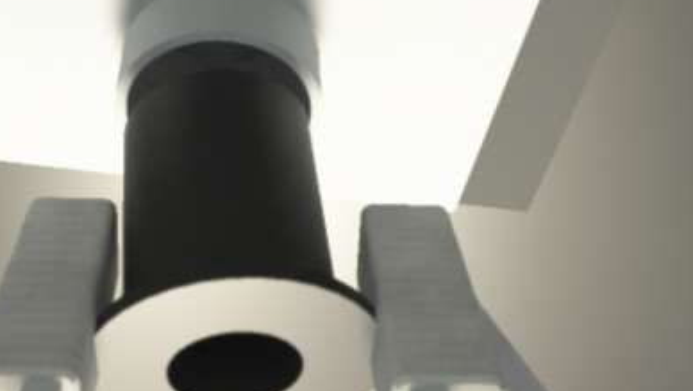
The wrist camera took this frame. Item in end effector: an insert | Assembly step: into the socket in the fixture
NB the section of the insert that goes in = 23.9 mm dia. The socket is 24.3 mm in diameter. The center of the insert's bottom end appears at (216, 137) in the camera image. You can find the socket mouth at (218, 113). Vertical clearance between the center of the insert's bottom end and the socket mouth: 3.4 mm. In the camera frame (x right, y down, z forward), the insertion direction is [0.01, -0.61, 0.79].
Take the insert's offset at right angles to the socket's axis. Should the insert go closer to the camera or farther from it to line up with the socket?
Closer

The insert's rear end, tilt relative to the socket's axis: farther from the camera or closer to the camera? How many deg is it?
3° farther

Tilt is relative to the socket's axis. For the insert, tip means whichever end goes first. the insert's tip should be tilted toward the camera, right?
no

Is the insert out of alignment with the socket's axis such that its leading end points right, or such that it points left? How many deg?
5° left

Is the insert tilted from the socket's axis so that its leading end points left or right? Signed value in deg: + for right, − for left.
-5

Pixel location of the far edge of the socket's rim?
(215, 178)

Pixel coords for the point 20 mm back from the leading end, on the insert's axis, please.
(226, 266)

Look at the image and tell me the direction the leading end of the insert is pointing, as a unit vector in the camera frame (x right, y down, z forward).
[-0.07, -0.66, 0.75]

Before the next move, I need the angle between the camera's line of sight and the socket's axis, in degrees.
43

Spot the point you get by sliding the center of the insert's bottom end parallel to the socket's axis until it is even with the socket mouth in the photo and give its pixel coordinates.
(217, 119)

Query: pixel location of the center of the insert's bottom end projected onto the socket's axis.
(217, 131)

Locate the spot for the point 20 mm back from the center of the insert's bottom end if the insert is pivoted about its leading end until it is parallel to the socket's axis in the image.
(211, 259)
